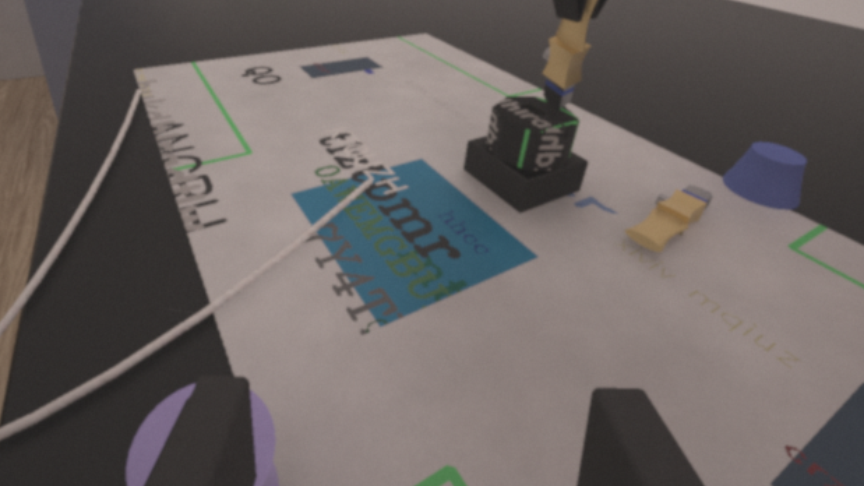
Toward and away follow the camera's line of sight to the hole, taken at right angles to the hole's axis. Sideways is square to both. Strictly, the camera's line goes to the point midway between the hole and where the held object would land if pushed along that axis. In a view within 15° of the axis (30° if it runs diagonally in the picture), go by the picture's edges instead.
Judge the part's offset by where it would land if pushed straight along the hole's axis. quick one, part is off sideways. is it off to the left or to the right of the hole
to the right
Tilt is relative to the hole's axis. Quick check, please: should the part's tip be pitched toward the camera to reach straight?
Yes
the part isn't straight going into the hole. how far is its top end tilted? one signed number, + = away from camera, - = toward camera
-19°
